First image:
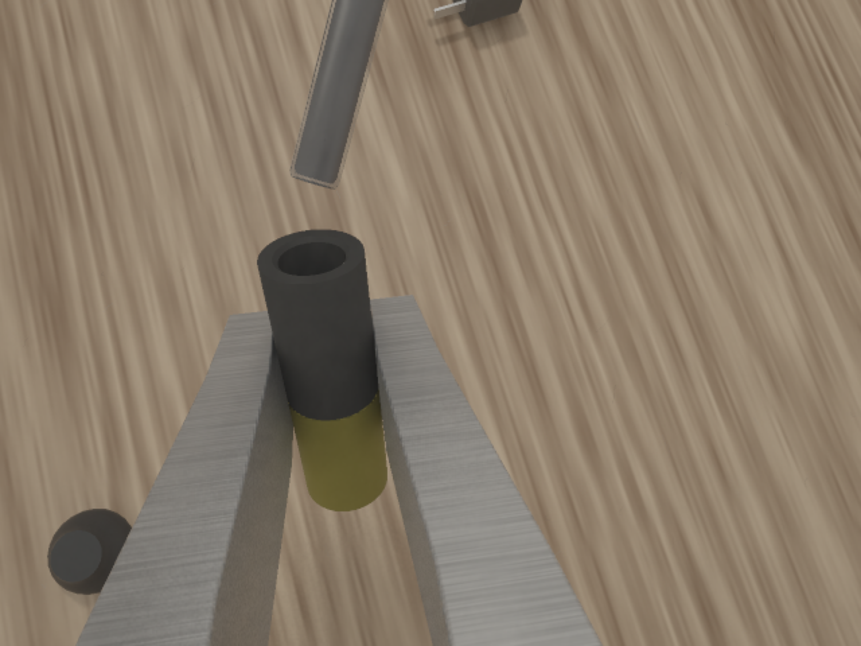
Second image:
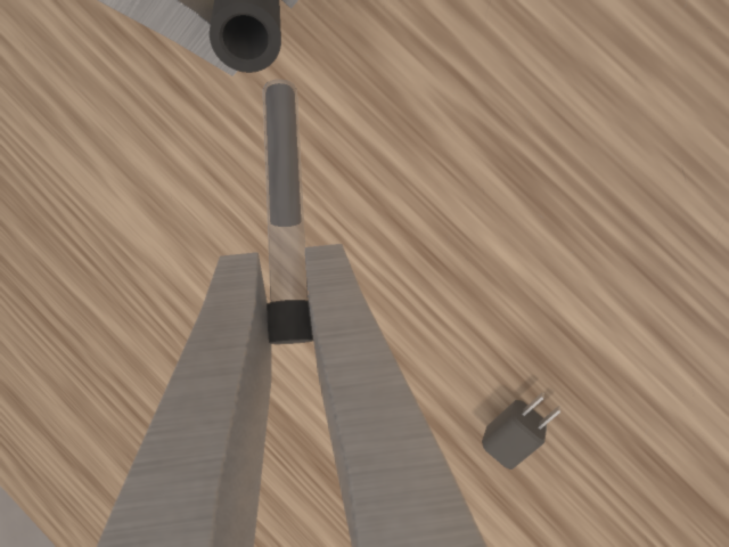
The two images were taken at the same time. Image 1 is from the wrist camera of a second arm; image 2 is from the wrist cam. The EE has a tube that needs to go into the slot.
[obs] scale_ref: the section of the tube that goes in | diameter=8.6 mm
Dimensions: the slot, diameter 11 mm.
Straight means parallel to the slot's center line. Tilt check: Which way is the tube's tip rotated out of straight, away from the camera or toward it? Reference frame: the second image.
The tip is rotated 30° toward the camera.

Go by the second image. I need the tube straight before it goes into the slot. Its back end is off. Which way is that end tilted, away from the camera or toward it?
Away from the camera.

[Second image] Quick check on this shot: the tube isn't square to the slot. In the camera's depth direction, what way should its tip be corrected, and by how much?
Away from the camera, 30°

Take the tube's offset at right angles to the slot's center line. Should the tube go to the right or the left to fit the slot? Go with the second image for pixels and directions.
It should go to the left.

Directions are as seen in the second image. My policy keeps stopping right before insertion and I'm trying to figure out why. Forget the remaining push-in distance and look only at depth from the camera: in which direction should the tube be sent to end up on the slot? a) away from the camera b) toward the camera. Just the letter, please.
b

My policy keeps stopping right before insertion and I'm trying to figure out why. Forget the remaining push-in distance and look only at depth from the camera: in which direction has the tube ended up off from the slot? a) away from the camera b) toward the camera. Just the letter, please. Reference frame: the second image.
a

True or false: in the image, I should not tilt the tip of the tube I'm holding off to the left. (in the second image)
True
